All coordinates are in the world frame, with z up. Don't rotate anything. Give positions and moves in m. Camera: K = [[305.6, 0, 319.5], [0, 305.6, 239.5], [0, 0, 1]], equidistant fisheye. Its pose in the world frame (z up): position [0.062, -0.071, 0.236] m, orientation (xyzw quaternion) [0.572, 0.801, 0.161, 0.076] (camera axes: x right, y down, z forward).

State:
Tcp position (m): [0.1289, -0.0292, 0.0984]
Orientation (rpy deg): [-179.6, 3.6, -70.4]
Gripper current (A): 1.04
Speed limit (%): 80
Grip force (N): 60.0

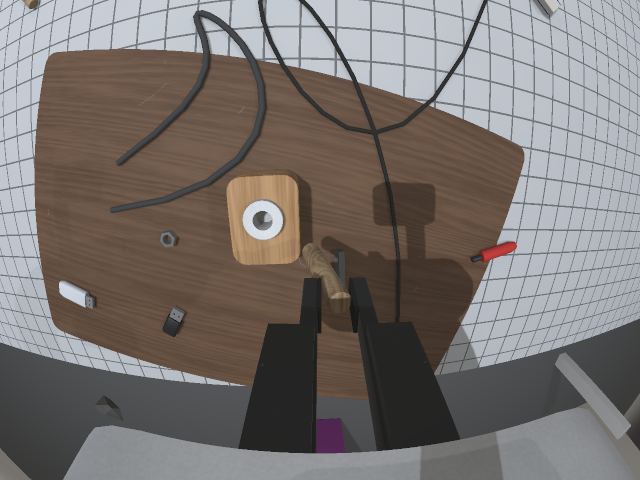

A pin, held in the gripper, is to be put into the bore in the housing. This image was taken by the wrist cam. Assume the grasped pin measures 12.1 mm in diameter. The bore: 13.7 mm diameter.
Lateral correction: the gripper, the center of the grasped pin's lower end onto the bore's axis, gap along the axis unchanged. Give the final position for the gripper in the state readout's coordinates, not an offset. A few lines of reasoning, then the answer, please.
Now at [0.1289, -0.0292, 0.0984]
Move by [-0.0070, -0.0364, 0.0000]
x: 0.1289 - 0.0070 = 0.1219
y: -0.0292 - 0.0364 = -0.0656
z: 0.0984 + 0.0000 = 0.0984
Answer: [0.1219, -0.0656, 0.0984]
